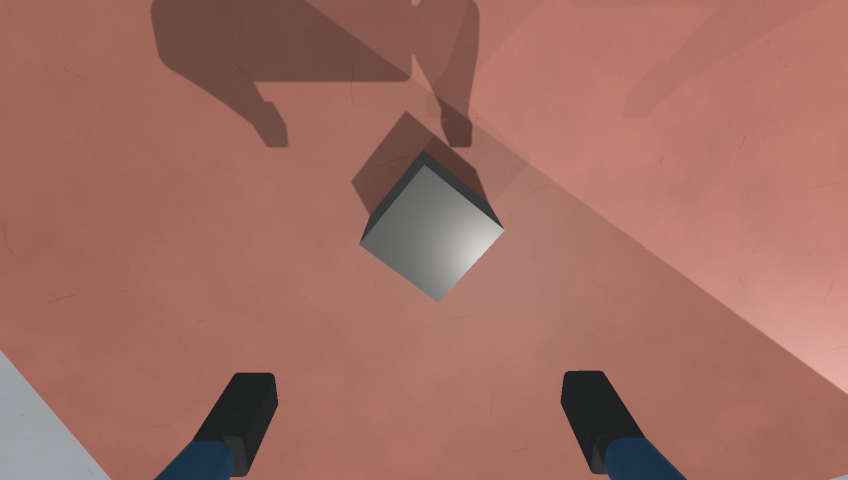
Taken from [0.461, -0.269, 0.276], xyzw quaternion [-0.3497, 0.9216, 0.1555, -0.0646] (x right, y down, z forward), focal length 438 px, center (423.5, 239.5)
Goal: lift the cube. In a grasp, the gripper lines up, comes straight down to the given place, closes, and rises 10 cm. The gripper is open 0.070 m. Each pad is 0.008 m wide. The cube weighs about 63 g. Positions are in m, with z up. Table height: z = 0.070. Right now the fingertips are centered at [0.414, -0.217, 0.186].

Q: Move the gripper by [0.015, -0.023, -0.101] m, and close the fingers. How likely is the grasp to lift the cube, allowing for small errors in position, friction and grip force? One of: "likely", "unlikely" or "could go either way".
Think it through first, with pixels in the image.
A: Open fingertips: [350, 188] and [508, 188]
Their height above the table: 0.015 m
Way in: clear.
The fingers overlap it by 0.026 m from their tips.
They meet a corner or a slope.
That's too steep for friction to hold.
Answer: unlikely

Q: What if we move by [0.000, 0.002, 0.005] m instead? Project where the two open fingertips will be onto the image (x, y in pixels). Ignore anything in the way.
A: [266, 407] and [560, 405]

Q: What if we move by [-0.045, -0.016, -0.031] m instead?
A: [448, 370] and [661, 369]
